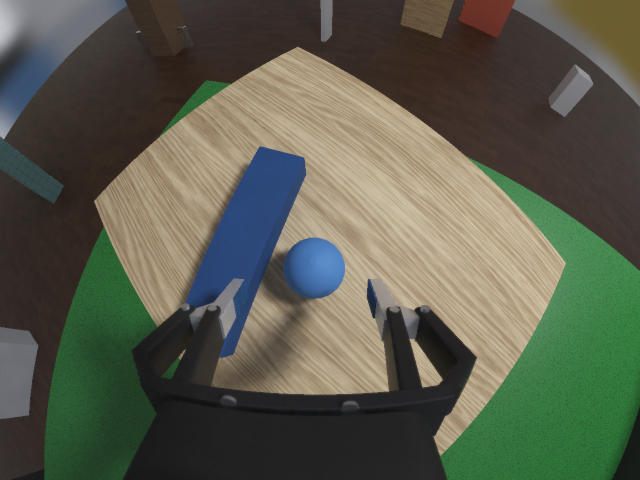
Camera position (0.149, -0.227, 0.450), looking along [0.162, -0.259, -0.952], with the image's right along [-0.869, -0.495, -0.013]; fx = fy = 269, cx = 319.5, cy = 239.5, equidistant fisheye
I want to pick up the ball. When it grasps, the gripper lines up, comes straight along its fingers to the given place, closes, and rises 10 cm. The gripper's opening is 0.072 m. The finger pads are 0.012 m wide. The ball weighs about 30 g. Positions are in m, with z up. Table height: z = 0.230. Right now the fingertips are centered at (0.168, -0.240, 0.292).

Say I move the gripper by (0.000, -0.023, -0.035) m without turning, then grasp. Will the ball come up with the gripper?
Yes.

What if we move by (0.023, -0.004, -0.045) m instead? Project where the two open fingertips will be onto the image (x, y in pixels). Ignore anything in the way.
(242, 276) and (334, 276)

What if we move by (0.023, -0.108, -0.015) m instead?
(306, 154) and (396, 155)
